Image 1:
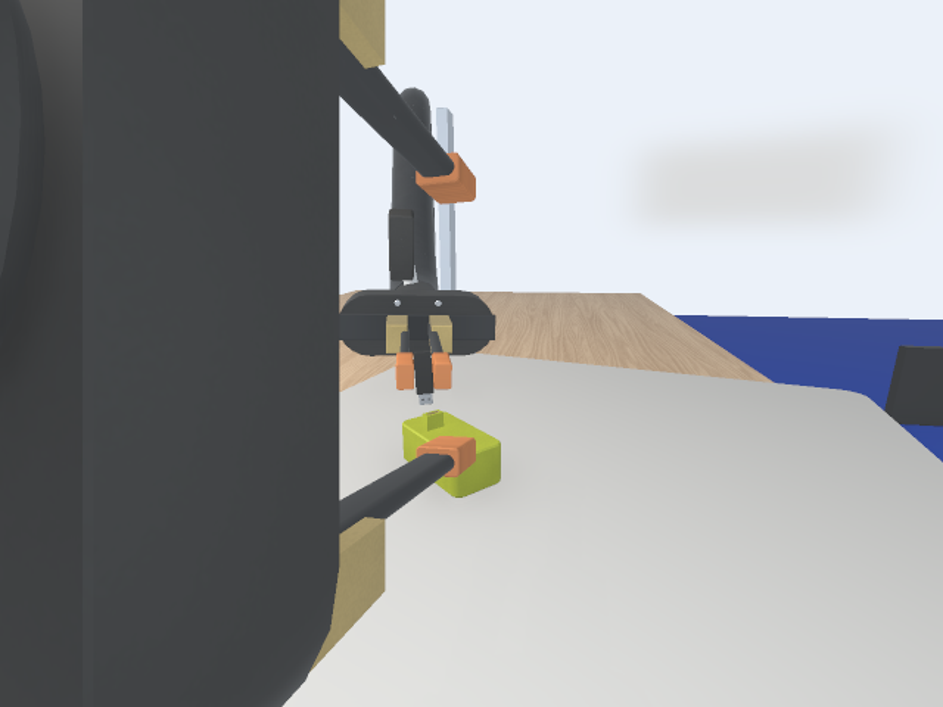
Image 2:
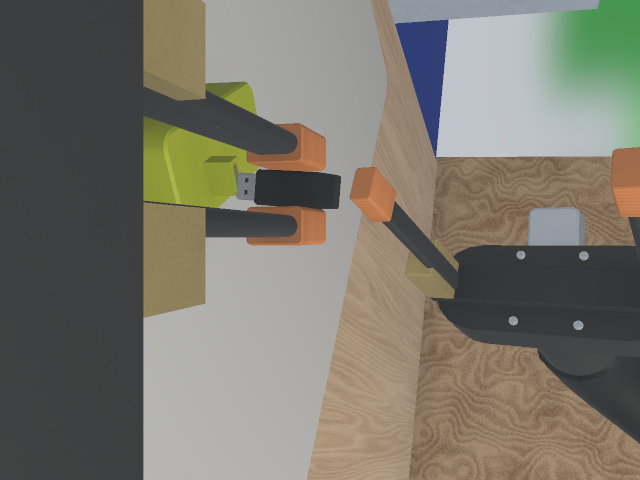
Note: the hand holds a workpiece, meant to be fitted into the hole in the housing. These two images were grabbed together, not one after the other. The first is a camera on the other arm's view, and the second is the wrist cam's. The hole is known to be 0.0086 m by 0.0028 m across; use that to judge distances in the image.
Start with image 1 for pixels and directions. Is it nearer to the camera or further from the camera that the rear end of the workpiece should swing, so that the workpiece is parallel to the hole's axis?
nearer

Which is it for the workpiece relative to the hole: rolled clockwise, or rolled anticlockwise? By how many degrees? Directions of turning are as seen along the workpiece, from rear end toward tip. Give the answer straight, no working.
clockwise, 28°

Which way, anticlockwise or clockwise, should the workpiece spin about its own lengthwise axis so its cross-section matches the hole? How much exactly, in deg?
anticlockwise, 28°

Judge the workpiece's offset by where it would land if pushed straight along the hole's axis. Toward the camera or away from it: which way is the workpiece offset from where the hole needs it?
Away

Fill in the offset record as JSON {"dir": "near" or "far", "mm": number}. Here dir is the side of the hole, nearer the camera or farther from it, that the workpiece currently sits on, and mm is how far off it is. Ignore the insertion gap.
{"dir": "far", "mm": 5.7}

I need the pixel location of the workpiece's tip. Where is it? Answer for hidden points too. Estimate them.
[426, 403]

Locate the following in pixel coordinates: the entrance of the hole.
[432, 412]

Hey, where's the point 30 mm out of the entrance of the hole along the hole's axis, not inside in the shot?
[431, 364]

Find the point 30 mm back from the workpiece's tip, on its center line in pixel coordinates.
[422, 355]

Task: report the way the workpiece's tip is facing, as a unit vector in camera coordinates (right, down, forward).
[0.06, 0.98, 0.21]

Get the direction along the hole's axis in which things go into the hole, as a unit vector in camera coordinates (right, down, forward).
[0.01, 0.97, 0.25]

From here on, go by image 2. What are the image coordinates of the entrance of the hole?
[236, 176]

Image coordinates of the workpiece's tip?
[238, 186]

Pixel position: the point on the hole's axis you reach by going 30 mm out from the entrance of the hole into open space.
[325, 176]

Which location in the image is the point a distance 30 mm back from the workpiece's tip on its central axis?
[329, 191]

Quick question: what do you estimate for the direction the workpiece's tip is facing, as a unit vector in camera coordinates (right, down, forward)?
[-0.93, -0.08, 0.37]

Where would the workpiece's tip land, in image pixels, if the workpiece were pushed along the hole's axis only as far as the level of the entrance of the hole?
[227, 185]

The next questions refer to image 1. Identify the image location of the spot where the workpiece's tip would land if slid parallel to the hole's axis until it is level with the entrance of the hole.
[426, 409]

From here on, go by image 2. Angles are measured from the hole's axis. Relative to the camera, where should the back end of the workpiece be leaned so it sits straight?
Away from the camera

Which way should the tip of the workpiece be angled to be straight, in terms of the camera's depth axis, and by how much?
Toward the camera, 3°

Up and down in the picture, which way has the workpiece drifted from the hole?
Down

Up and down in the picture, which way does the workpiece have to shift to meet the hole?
Up
